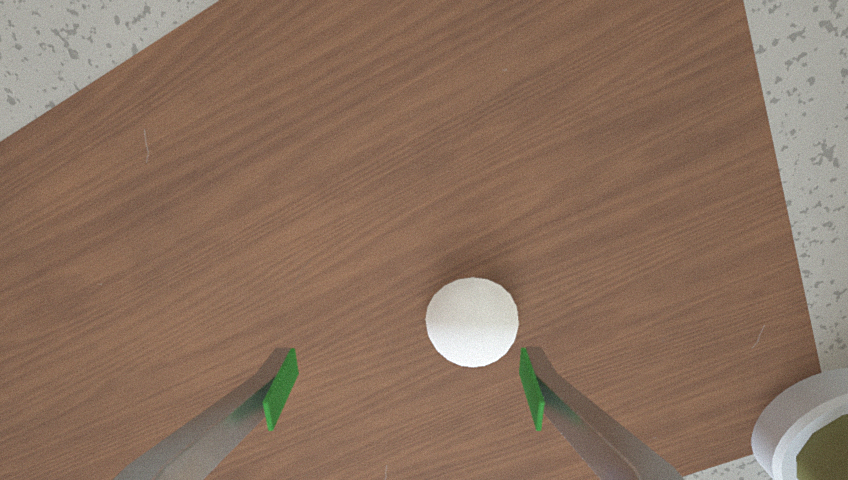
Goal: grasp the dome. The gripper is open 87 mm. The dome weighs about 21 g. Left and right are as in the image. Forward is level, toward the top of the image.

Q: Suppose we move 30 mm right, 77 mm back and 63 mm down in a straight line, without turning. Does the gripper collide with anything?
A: No
